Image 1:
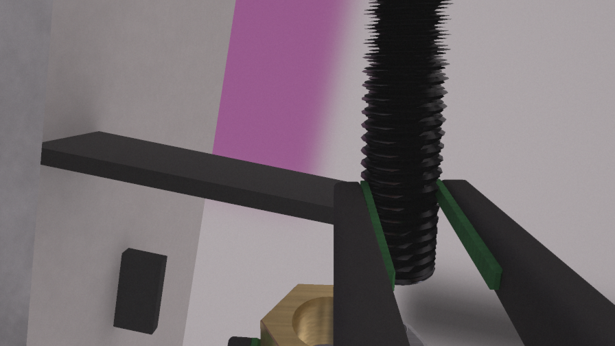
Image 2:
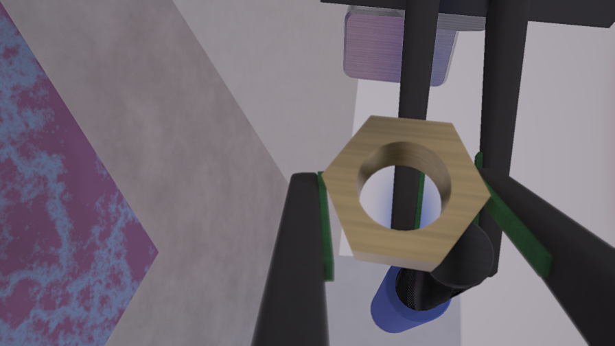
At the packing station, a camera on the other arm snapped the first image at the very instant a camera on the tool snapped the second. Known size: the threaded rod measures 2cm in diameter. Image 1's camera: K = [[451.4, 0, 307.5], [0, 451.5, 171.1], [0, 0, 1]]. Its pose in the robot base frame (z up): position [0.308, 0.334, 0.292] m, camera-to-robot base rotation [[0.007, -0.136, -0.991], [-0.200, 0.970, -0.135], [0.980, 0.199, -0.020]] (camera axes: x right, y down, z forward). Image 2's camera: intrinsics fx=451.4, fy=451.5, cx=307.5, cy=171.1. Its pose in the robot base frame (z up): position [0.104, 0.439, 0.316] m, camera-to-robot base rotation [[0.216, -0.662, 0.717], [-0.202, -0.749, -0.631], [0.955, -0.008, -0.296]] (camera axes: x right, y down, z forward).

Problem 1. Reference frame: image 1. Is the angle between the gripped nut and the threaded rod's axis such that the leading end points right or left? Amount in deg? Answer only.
3.9° right
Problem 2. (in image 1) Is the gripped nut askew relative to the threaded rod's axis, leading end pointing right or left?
right
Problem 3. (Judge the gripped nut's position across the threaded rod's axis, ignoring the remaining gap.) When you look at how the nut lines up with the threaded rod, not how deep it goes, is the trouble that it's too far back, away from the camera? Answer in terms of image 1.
No
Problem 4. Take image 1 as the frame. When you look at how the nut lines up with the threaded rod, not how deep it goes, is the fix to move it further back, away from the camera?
Yes
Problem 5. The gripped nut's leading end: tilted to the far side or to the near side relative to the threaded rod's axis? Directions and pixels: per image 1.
near side
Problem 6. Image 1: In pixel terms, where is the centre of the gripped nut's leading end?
(331, 322)
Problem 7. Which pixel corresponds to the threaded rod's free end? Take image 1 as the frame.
(396, 266)
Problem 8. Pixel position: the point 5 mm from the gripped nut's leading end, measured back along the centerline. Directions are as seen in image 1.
(330, 337)
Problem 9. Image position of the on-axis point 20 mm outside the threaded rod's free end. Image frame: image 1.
(394, 330)
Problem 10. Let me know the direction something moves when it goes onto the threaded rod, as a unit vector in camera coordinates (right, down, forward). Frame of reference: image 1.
[-0.02, -0.95, -0.30]
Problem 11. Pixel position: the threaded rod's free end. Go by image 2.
(458, 251)
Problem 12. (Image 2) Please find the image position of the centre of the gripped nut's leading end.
(399, 203)
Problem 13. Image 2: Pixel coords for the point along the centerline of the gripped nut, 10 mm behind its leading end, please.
(401, 193)
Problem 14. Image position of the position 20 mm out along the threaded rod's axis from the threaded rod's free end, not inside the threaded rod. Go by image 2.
(478, 233)
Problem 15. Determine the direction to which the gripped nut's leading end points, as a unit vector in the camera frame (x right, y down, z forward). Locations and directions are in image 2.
[0.15, 0.31, 0.94]
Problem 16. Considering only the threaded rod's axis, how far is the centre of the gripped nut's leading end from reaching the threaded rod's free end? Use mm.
11.7 mm
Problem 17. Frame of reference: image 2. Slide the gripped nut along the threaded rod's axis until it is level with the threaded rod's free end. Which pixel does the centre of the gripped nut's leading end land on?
(394, 216)
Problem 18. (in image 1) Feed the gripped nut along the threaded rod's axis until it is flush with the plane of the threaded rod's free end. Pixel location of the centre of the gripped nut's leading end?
(331, 282)
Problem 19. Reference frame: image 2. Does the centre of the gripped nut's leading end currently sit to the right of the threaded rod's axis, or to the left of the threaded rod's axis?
left
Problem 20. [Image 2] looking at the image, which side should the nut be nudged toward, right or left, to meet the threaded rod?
right
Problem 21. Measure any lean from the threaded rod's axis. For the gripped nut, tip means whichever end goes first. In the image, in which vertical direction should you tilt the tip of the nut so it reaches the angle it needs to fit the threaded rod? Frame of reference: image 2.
Down
